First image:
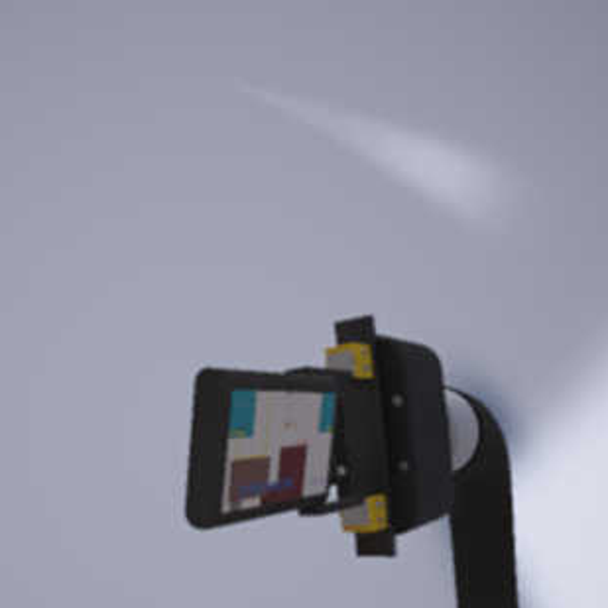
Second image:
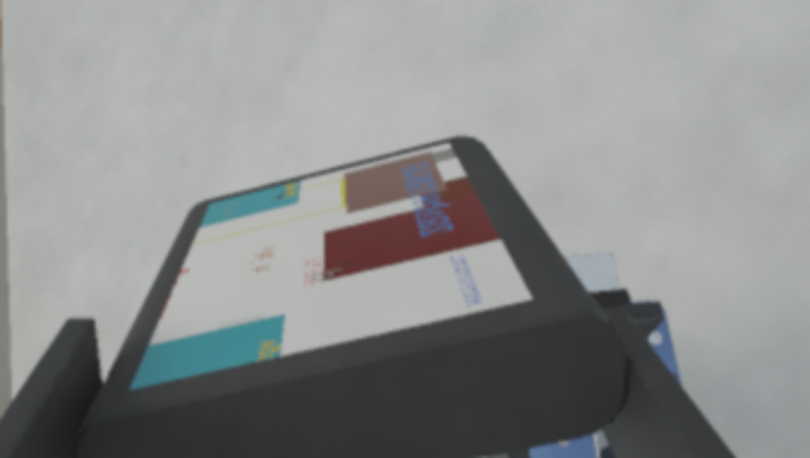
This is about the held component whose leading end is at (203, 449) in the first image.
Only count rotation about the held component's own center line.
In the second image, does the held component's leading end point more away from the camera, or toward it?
Away
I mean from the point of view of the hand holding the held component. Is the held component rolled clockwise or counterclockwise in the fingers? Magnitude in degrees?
Counterclockwise, 13°
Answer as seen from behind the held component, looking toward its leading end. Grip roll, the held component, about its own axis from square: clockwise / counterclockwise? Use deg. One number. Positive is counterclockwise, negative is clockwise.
13
